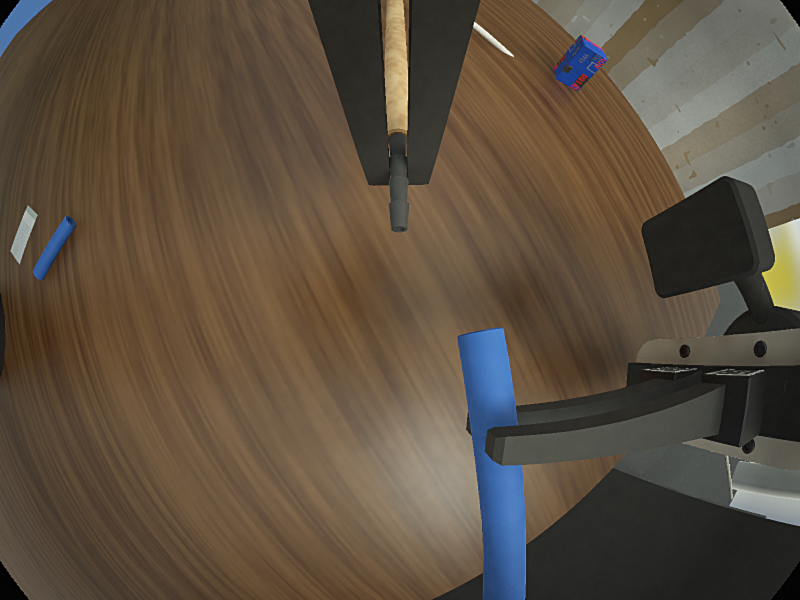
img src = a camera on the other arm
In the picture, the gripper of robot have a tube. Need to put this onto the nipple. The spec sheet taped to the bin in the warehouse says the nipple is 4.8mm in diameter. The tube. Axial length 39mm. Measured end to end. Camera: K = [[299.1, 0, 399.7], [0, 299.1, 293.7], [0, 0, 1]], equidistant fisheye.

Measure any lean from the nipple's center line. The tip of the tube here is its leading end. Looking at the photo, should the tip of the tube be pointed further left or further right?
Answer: It should be pointed further right.

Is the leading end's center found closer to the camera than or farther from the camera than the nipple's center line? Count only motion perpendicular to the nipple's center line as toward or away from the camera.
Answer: Closer

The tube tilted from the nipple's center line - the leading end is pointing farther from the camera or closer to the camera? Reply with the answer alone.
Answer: Farther

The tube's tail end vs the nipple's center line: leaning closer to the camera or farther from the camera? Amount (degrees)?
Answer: Closer, 2 degrees
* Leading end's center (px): (479, 331)
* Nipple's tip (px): (399, 229)
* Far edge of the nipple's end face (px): (400, 232)
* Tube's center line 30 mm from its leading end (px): (499, 475)
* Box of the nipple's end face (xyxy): [391, 226, 407, 232]
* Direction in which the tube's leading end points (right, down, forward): [-0.14, -0.96, 0.23]
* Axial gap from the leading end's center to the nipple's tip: 23.9 mm
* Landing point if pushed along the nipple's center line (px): (471, 218)
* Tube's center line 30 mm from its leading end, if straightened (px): (479, 476)
